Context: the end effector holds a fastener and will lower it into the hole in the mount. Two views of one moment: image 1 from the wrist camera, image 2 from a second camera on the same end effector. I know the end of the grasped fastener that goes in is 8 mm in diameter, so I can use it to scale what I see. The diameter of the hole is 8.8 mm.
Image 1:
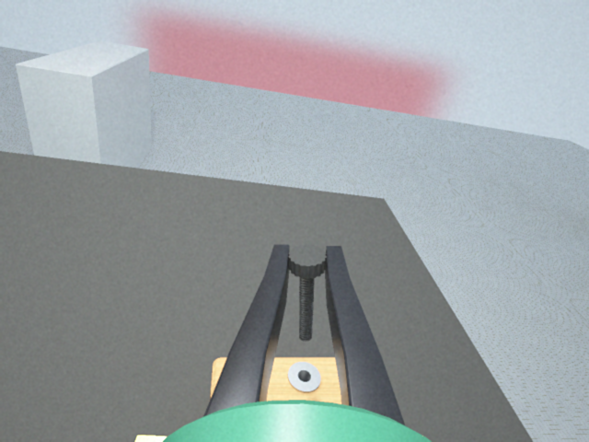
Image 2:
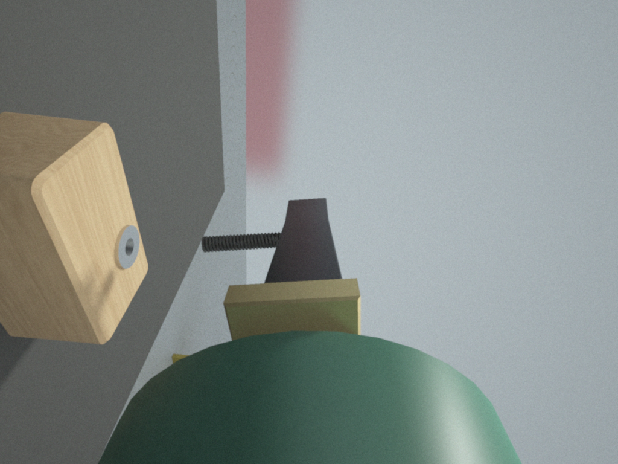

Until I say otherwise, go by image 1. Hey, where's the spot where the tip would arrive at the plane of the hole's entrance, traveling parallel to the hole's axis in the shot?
(294, 375)
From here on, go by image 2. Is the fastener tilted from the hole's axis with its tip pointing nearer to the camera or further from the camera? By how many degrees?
4 degrees further
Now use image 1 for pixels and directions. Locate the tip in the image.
(305, 336)
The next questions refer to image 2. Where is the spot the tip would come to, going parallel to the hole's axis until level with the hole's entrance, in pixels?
(126, 236)
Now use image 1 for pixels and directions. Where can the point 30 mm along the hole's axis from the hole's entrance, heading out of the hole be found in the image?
(314, 344)
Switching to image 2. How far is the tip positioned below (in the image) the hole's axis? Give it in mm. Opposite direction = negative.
-4.8
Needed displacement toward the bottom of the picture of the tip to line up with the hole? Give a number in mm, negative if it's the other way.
4.8
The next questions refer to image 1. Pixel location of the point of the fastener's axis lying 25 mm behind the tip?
(306, 304)
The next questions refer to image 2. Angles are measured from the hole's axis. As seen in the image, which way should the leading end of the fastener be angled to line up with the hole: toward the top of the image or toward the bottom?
top
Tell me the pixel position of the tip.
(203, 244)
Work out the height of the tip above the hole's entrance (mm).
36.5
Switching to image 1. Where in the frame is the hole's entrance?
(304, 375)
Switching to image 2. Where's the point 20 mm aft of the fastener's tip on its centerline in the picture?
(245, 241)
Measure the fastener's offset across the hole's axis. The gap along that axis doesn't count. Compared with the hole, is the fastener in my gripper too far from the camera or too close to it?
It's too close to the camera.
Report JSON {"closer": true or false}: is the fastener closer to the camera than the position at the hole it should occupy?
{"closer": true}
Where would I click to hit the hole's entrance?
(129, 246)
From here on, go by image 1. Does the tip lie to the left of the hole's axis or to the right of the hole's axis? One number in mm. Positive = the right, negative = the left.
-6.0
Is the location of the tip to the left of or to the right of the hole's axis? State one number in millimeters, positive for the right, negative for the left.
-6.0
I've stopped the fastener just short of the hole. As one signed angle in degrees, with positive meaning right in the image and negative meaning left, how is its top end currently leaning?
-10°
